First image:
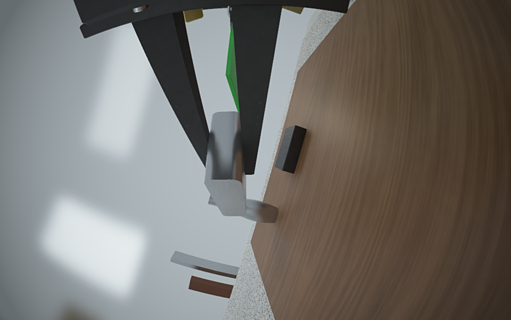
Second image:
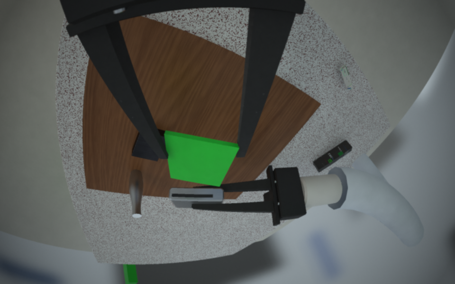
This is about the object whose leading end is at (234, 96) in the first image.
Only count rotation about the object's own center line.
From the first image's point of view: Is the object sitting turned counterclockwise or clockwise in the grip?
Counterclockwise
